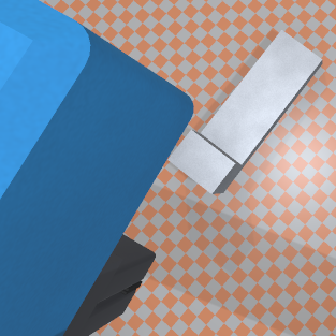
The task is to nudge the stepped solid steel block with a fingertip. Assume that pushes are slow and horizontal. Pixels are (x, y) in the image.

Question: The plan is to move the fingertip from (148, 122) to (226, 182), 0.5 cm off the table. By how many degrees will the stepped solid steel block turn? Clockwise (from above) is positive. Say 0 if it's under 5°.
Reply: -36
